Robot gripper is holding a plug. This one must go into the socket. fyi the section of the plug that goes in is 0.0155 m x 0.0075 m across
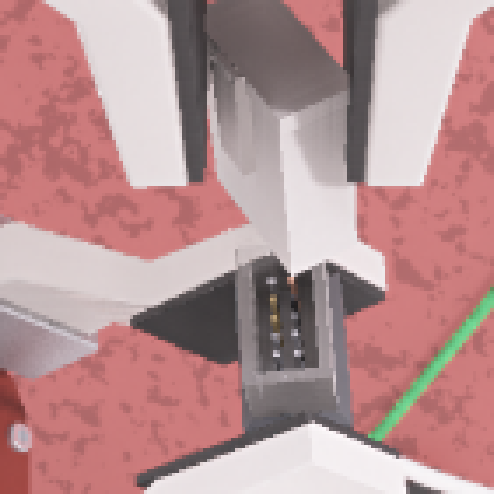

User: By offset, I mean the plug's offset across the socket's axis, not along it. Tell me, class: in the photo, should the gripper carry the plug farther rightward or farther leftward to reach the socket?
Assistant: It should carry it farther leftward.

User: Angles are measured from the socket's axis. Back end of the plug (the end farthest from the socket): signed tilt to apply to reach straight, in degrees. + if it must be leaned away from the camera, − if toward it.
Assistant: -10°

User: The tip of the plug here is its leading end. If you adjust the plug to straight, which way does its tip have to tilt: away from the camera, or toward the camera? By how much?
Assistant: Away from the camera, 10 degrees

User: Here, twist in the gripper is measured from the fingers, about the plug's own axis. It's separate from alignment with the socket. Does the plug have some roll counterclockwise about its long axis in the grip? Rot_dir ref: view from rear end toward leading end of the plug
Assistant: Yes

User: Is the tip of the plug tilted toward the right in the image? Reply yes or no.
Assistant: no

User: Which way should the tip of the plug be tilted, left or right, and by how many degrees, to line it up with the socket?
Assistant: Right, 4 degrees

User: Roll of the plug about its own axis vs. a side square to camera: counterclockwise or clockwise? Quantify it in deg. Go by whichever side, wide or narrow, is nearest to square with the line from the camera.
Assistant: 26° counterclockwise

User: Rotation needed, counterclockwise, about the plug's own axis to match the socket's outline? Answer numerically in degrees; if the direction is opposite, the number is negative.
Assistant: -27

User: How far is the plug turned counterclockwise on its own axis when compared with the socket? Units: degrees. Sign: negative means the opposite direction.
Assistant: 27

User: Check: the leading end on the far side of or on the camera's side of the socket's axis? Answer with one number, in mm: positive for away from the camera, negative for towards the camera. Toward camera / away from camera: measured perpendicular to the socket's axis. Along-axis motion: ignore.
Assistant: -4.9

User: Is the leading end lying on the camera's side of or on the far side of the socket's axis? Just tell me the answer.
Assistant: Camera's side
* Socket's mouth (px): (282, 311)
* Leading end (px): (285, 212)
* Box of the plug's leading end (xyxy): [217, 151, 356, 278]
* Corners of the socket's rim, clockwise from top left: (247, 257), (310, 251), (319, 367), (254, 373)
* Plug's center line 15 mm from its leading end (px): (276, 110)
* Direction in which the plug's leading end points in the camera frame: [0.06, 0.49, 0.87]
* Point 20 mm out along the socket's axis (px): (265, 231)
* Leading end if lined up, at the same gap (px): (253, 177)
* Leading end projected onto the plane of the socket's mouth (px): (311, 342)
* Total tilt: 11°
